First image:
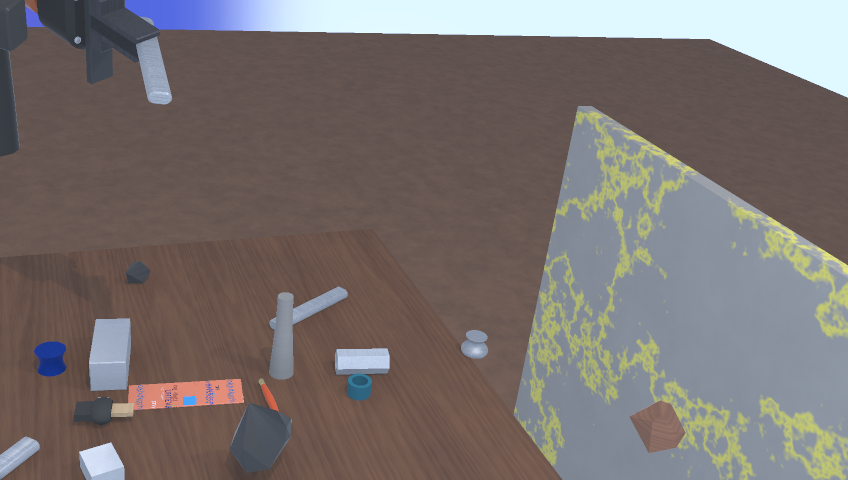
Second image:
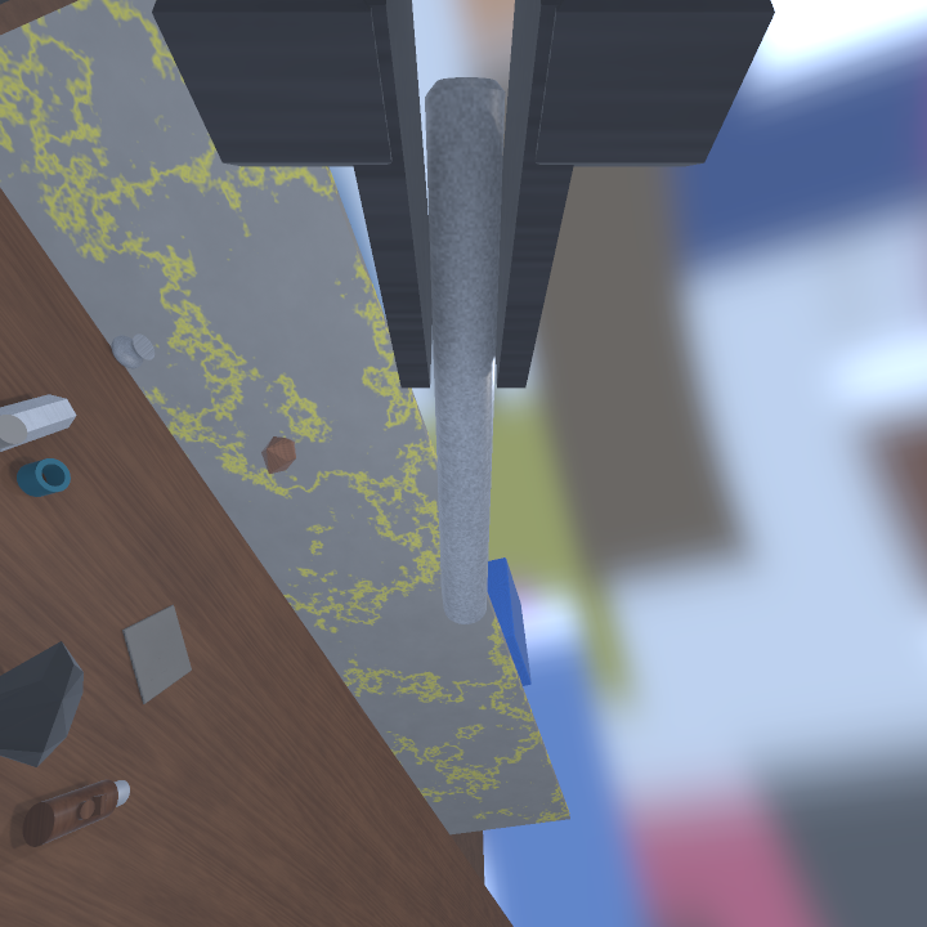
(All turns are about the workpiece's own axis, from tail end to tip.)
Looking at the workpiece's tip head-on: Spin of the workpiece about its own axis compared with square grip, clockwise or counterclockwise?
Clockwise
